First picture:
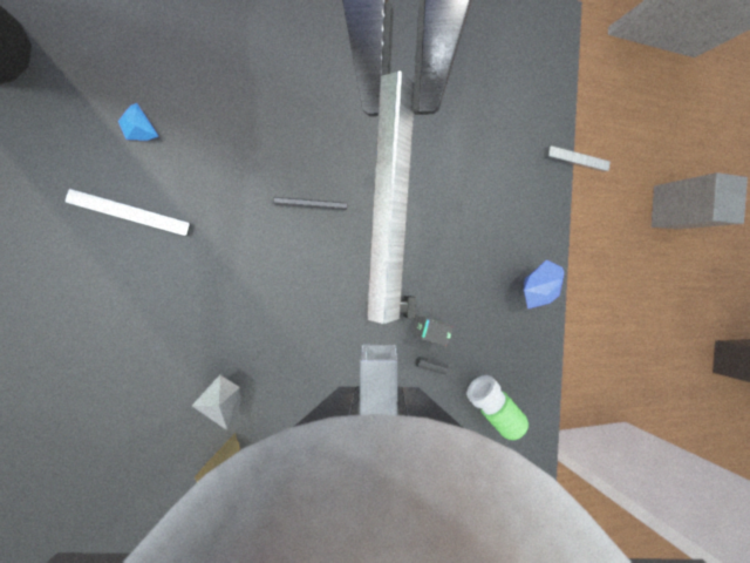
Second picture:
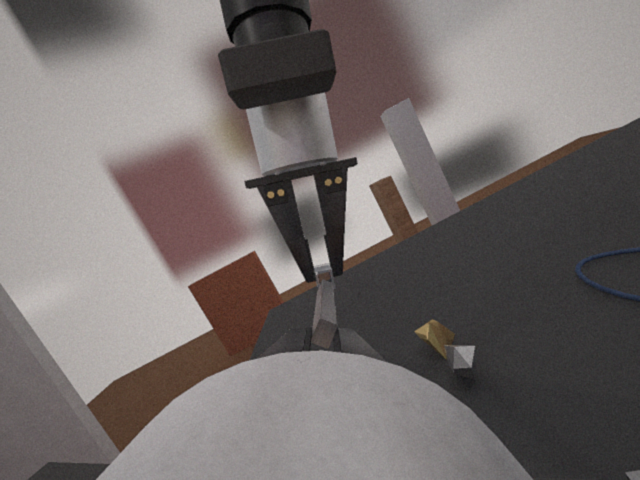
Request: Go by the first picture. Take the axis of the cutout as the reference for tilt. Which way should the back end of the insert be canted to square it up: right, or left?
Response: It should be canted left.
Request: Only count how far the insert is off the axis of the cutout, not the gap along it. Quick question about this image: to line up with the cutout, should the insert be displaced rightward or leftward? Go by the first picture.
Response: It should be displaced leftward.
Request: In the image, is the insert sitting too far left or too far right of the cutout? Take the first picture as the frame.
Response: Right
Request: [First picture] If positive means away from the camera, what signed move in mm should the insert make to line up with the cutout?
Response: -4 mm
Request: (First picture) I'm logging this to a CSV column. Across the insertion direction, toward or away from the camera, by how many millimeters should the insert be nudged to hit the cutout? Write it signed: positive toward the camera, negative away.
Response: 4
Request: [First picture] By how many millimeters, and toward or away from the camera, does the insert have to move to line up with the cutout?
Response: 4 mm toward the camera.
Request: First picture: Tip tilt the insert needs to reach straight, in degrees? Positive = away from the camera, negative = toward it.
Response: +3°
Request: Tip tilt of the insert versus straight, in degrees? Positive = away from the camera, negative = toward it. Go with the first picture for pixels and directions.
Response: -3°
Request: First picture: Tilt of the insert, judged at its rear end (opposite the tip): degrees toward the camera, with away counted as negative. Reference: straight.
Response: -3°
